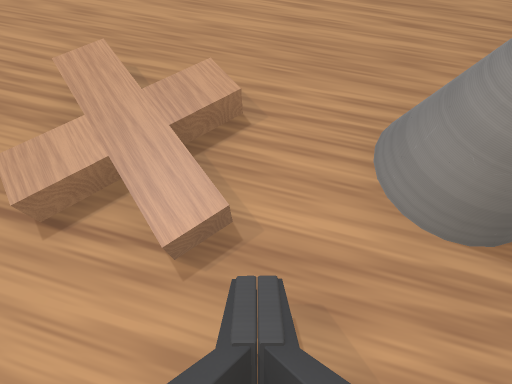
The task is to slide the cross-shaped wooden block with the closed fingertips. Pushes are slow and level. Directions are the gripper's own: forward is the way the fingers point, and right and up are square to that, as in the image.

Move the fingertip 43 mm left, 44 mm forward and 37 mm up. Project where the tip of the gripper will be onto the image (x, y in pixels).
[155, 161]

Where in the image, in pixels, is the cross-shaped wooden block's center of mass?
[133, 132]

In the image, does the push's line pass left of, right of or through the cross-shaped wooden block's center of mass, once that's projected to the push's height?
Through it

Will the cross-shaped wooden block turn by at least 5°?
No

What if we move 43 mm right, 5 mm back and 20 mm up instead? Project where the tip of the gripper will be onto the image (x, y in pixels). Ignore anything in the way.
[404, 260]

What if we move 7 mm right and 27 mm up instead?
[281, 232]

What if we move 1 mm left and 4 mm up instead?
[253, 292]
